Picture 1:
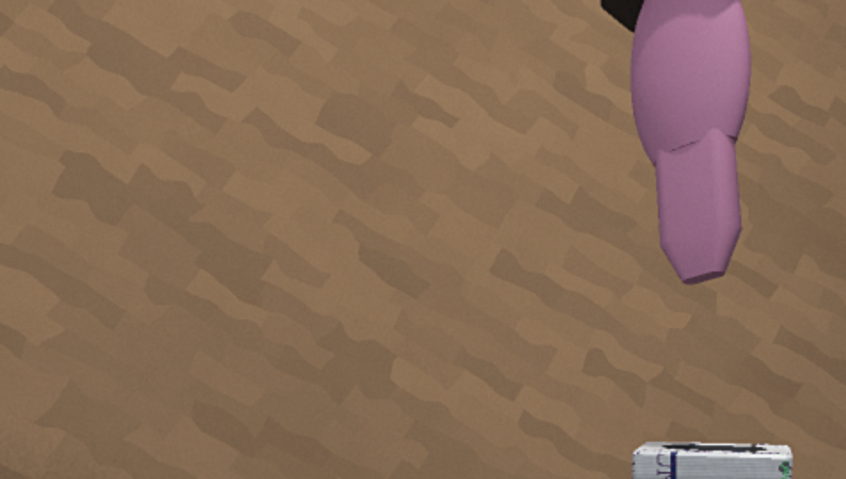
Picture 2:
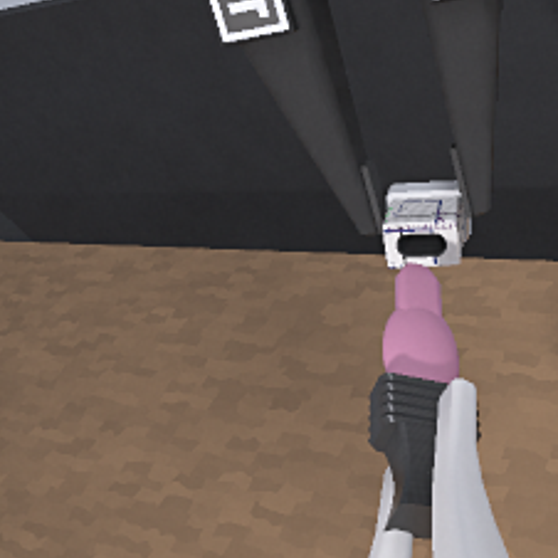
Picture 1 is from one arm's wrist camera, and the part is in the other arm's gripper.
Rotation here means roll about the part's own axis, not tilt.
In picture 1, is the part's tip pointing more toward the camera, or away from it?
Toward
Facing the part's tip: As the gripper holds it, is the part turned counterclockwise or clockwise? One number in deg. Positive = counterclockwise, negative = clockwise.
-12
